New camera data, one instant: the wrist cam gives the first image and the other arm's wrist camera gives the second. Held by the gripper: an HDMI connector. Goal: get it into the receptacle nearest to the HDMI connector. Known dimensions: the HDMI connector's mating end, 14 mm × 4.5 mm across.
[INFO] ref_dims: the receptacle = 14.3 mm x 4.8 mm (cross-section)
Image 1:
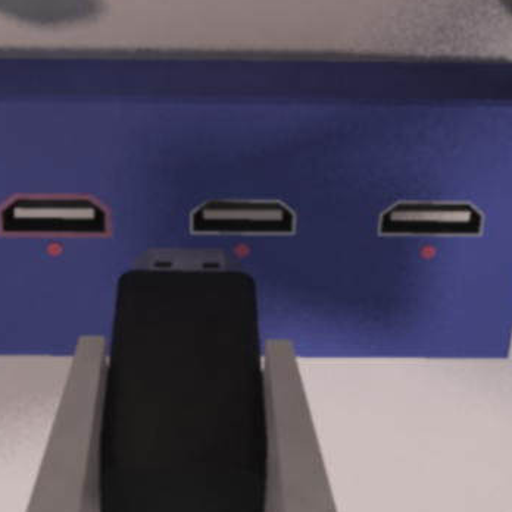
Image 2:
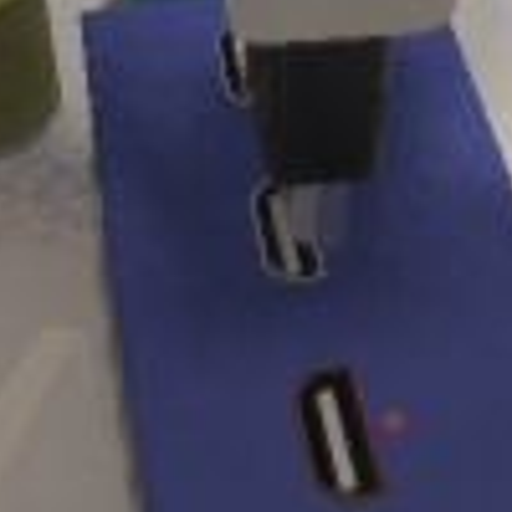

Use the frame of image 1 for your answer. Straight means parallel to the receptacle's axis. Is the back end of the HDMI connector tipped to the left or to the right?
left

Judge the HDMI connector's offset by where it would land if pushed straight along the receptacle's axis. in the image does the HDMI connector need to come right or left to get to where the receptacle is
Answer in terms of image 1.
right

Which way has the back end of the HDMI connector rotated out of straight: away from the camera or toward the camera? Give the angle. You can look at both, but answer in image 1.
Away from the camera, 4.8°

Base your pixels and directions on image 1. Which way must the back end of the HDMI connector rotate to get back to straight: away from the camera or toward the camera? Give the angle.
Toward the camera, 4.8°

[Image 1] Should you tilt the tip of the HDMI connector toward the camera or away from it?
away
